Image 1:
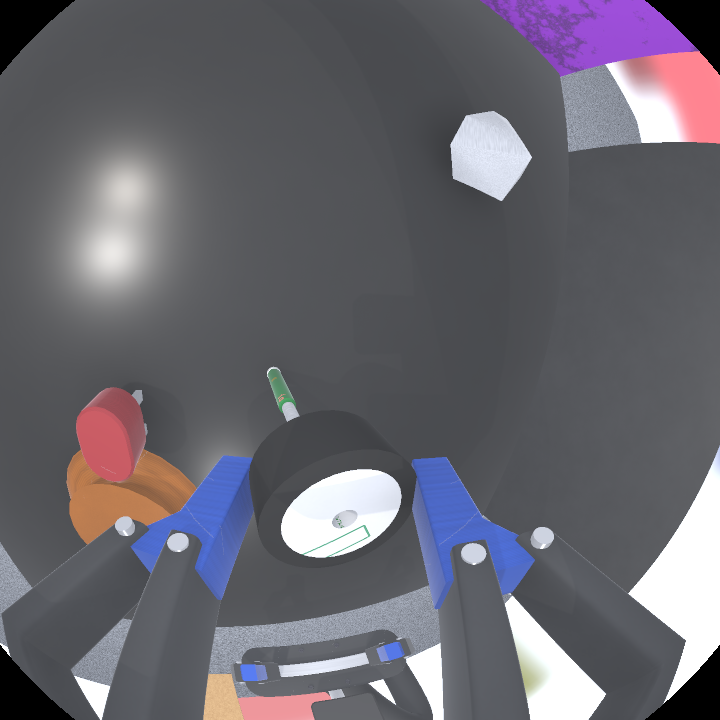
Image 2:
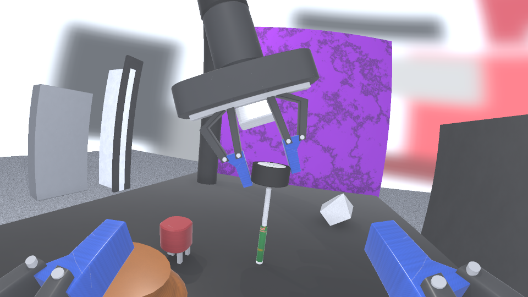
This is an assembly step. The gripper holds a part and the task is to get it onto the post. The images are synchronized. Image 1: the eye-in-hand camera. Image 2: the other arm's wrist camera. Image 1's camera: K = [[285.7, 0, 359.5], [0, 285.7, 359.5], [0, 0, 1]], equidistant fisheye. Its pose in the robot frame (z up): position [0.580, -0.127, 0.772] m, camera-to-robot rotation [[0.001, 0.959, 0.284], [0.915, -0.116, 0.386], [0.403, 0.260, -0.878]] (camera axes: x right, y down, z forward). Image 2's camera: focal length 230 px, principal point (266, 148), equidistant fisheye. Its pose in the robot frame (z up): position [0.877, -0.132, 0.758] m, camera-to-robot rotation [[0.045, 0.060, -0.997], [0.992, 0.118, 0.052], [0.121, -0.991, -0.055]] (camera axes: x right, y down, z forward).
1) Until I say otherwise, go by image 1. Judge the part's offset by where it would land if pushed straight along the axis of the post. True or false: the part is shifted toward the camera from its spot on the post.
True

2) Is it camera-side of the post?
Yes.

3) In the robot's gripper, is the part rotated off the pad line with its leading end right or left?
Left

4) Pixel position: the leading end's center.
(320, 472)

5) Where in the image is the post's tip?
(315, 466)

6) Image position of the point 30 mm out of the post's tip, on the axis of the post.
(353, 538)

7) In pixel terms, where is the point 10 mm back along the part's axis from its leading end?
(331, 494)

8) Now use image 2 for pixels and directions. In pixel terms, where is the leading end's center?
(269, 182)

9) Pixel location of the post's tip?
(269, 187)

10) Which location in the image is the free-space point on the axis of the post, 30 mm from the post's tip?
(272, 159)

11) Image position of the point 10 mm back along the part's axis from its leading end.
(270, 173)

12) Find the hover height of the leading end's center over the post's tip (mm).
5.0

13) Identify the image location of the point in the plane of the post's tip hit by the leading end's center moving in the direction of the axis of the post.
(268, 187)

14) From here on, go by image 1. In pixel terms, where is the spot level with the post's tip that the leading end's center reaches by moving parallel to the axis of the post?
(315, 462)
